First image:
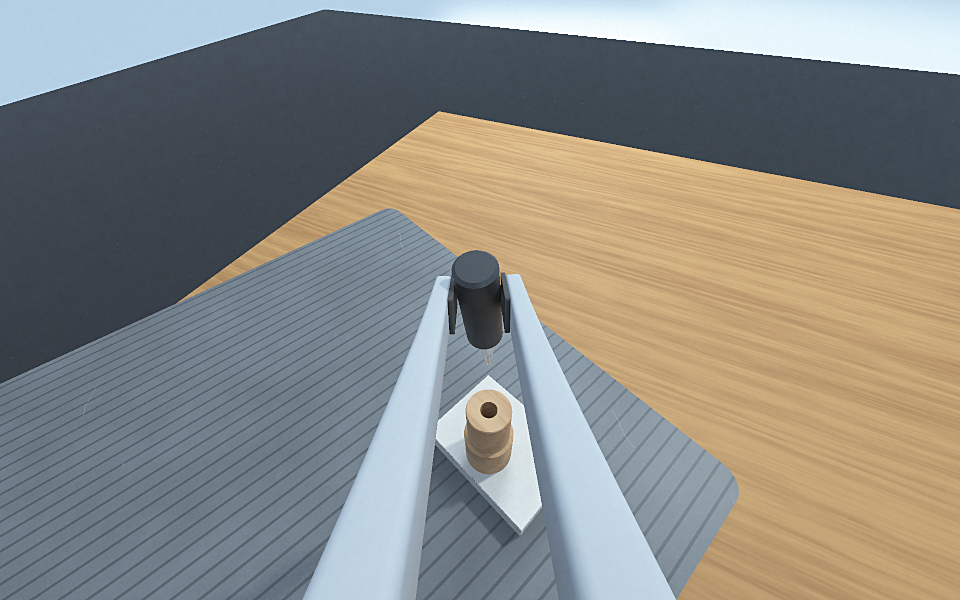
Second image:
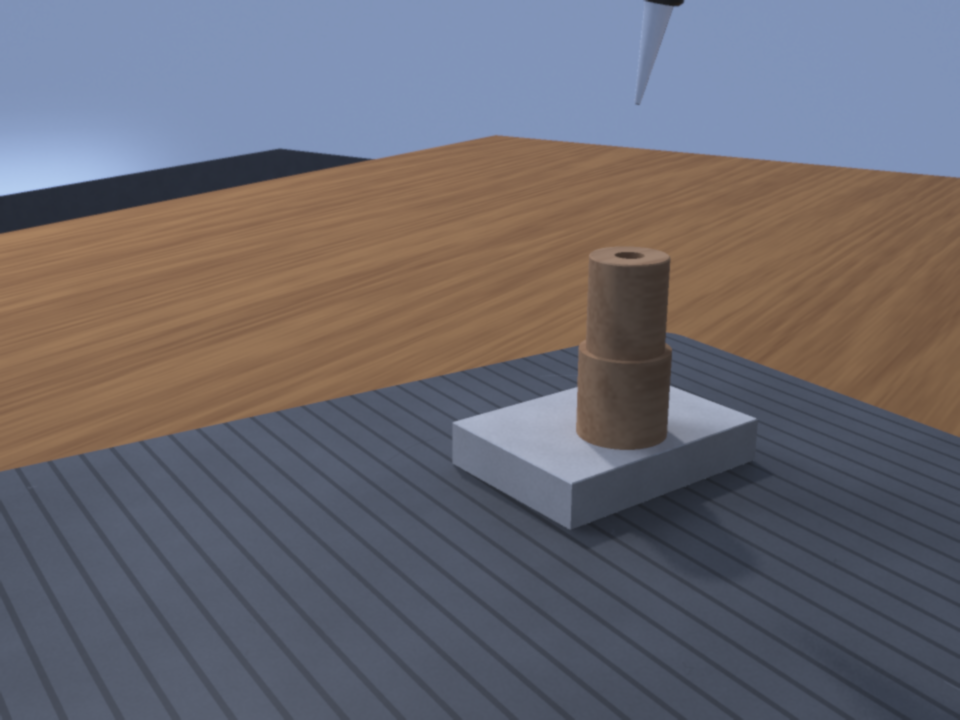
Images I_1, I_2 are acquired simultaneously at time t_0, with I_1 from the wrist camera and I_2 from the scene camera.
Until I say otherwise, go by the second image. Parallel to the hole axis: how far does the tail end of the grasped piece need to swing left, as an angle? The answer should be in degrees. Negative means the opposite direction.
10
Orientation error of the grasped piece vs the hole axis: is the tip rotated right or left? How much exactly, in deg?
10° left
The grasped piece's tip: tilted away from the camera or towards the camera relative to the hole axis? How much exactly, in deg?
4° away
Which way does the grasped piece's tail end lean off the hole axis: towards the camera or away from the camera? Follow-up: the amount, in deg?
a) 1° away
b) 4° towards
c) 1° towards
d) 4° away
b
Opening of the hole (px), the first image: (488, 410)
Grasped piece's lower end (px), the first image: (489, 363)
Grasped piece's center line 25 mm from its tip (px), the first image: (485, 335)
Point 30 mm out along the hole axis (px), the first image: (489, 377)
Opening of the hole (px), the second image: (629, 255)
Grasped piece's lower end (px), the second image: (637, 104)
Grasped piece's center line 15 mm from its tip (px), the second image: (649, 46)
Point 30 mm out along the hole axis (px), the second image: (634, 145)
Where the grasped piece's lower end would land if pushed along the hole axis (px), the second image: (629, 255)
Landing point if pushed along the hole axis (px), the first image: (488, 410)
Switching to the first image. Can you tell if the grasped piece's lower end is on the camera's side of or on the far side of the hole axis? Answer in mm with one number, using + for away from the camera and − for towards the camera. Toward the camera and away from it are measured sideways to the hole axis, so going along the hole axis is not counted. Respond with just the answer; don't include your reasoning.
0
